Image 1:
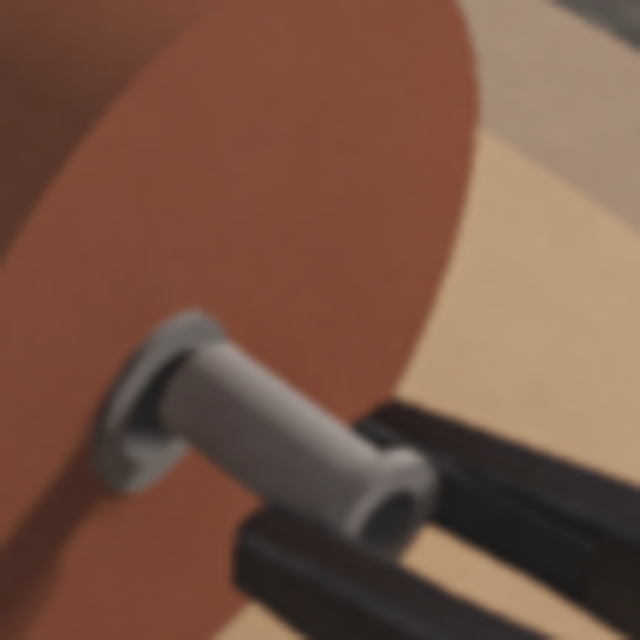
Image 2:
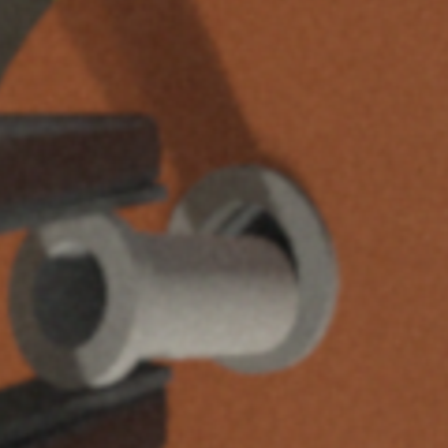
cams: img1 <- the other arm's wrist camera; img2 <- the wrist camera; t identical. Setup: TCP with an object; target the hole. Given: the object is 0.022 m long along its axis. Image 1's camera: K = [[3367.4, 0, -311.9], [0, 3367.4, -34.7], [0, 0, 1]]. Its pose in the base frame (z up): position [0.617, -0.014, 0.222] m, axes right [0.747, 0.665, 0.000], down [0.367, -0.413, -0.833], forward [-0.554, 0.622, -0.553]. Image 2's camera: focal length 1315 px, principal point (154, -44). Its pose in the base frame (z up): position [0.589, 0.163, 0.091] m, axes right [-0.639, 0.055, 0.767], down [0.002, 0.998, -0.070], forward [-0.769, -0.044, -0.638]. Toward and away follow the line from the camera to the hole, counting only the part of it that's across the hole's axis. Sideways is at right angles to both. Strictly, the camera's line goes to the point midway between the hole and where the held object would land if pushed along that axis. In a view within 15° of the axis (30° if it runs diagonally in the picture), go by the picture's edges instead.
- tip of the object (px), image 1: (199, 388)
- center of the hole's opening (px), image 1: (165, 405)
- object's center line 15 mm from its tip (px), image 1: (322, 479)
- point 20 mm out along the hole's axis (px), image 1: (346, 517)
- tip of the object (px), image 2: (251, 294)
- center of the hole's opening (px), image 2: (243, 268)
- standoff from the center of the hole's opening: 2.1 mm
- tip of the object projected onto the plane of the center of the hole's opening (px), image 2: (265, 291)
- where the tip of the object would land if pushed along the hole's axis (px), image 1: (180, 376)
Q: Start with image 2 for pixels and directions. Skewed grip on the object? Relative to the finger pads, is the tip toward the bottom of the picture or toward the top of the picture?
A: down
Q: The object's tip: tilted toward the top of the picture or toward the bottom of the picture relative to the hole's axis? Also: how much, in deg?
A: 6° down
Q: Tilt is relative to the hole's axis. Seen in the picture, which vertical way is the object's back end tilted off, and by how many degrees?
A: Up, 6°
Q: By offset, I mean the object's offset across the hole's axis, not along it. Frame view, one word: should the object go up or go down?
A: up
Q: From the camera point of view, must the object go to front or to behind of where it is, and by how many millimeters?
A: To behind, 1.9 mm
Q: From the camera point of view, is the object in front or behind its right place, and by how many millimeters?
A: In front, 1.9 mm
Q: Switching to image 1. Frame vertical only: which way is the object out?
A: Toward the top
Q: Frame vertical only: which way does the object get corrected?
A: Toward the bottom
